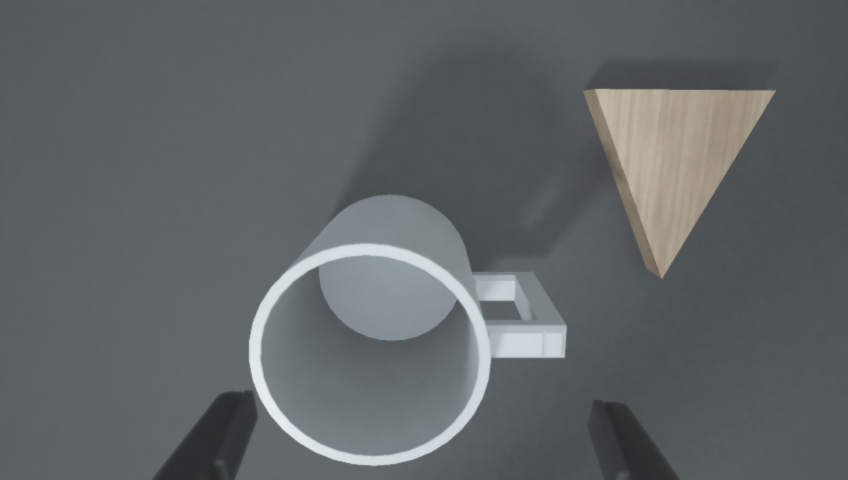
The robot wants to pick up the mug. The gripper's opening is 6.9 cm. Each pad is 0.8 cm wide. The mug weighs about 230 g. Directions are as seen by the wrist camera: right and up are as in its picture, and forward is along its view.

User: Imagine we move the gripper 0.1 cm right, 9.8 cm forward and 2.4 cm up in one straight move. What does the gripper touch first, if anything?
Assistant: The mug

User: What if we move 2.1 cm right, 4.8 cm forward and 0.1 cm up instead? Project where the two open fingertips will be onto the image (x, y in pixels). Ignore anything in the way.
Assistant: [378, 349] and [610, 355]

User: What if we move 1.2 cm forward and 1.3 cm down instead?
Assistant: [273, 443] and [572, 452]
